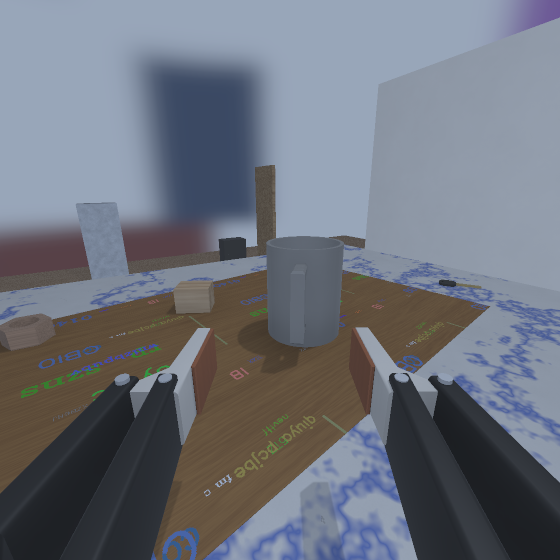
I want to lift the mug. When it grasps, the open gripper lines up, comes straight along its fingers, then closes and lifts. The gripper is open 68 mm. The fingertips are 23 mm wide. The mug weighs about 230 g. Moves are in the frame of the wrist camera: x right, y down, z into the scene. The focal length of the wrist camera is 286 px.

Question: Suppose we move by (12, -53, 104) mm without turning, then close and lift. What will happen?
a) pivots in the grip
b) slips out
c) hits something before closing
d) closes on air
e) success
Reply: e

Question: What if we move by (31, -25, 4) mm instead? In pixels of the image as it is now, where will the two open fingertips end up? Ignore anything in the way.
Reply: (276, 299) and (408, 298)

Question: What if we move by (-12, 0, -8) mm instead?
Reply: (187, 352) and (329, 352)

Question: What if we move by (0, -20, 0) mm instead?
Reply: (215, 309) and (350, 308)

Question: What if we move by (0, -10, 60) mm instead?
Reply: (234, 314) and (329, 313)

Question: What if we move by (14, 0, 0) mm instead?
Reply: (242, 348) and (377, 348)

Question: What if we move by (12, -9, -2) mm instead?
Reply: (237, 330) and (374, 330)
